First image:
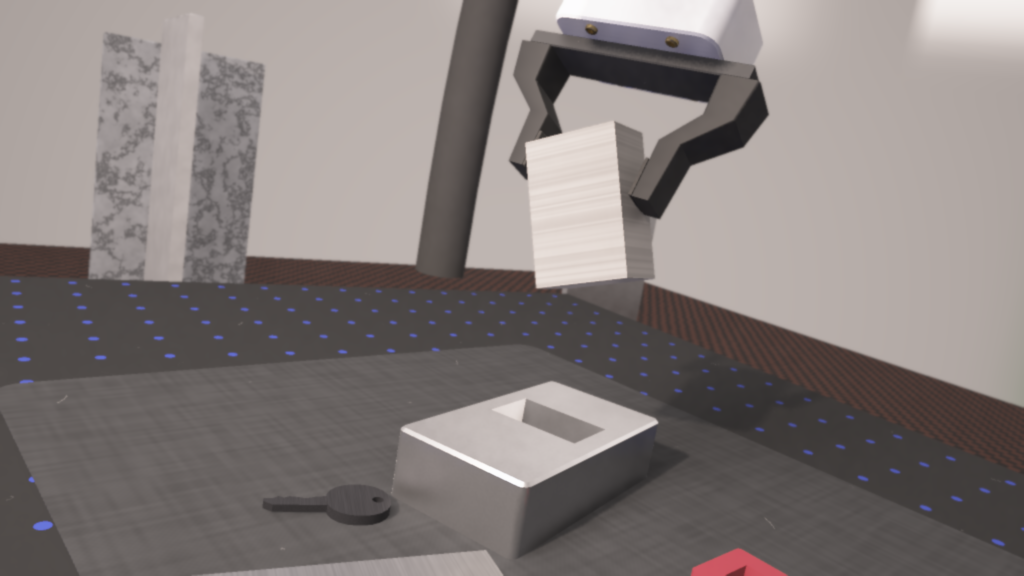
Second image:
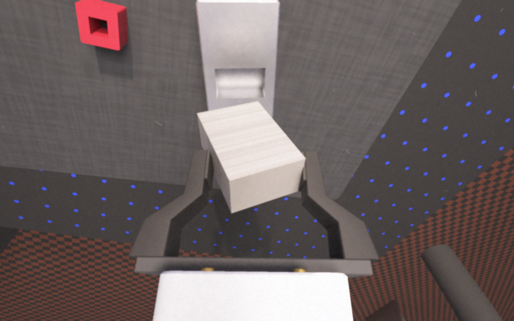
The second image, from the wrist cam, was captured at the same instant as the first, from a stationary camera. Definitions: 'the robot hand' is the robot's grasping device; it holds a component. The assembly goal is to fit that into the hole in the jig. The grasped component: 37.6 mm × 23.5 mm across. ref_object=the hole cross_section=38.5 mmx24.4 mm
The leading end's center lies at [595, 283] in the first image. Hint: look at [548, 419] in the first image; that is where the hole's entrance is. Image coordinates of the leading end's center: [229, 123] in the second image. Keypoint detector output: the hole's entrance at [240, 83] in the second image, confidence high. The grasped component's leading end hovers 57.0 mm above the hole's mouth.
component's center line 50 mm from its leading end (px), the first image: [584, 152]
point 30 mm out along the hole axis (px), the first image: [561, 346]
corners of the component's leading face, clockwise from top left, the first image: [536, 288], [627, 277], [655, 279], [568, 288]
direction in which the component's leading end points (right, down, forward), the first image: [0.07, 1.00, -0.06]
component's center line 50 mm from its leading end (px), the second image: [262, 178]
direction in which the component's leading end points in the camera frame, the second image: [-0.40, -0.63, 0.66]
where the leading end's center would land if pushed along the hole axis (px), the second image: [229, 85]
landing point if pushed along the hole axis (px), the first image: [568, 426]

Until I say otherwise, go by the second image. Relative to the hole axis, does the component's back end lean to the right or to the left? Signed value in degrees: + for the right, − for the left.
19

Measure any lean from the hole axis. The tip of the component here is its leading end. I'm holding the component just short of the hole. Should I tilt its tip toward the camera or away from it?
Away from the camera.

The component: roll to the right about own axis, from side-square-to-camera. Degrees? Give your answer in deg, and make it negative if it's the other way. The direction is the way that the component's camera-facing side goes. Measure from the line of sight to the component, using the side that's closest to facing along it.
23

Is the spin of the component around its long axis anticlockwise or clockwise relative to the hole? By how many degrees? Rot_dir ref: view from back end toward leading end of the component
0 degrees

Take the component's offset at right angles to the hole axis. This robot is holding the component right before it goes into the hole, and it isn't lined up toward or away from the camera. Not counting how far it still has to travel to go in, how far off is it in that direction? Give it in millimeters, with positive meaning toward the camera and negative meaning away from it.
-1.5 mm
